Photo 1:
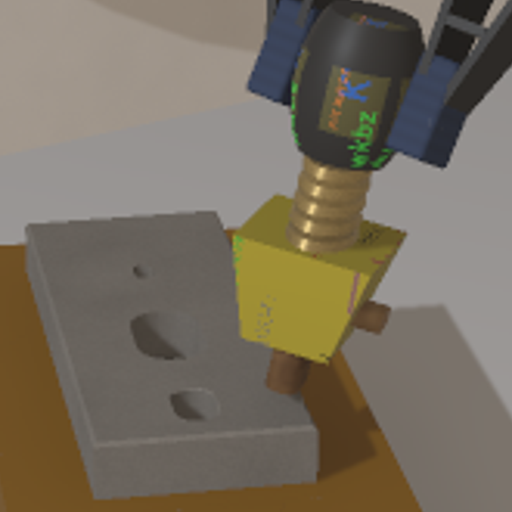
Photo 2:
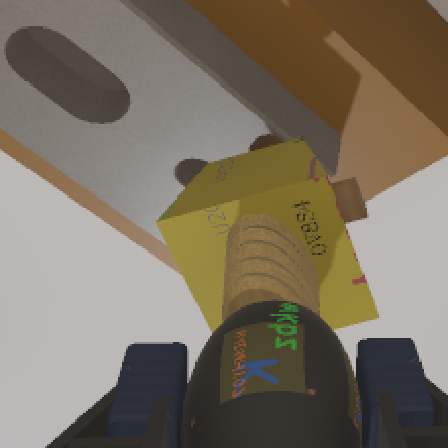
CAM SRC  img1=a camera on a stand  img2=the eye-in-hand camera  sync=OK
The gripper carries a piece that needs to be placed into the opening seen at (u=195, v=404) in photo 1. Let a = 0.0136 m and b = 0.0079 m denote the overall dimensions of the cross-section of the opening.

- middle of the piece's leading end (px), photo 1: (285, 383)
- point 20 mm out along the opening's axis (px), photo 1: (193, 302)
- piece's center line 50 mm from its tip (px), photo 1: (348, 123)
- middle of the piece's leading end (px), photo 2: (272, 161)
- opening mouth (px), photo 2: (208, 183)
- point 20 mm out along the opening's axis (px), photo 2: (184, 267)
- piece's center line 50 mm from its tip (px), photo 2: (273, 377)
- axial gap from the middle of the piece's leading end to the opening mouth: 3.3 mm
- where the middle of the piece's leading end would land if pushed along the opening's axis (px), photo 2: (275, 148)
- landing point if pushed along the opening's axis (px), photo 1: (285, 400)
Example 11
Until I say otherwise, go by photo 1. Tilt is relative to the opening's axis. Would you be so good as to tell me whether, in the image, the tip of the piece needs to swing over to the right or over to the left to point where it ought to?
It needs to swing 13° over to the right.
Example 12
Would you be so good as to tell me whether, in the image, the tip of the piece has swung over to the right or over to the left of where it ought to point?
It has swung 13° over to the left.
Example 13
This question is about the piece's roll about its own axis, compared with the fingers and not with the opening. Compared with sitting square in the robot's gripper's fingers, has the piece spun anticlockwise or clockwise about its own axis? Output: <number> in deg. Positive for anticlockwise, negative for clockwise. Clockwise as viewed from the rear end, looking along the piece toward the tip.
19
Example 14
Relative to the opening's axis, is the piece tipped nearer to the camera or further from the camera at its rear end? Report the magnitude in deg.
further, 3°
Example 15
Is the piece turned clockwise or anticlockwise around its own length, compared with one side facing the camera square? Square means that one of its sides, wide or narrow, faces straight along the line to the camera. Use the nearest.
clockwise
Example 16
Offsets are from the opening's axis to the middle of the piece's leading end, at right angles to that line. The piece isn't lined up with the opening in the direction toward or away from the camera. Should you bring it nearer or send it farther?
Nearer
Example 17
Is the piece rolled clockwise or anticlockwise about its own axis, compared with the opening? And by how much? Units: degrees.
clockwise, 26°
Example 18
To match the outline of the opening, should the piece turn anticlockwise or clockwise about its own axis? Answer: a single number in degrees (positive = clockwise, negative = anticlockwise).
-26
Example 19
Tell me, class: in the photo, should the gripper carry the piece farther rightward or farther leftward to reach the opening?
It should carry it farther leftward.
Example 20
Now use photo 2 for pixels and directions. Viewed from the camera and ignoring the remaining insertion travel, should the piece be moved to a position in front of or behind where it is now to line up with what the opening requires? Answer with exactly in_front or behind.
behind
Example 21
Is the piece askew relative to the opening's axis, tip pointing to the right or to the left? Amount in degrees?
left, 7°
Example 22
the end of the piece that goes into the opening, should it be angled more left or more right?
right
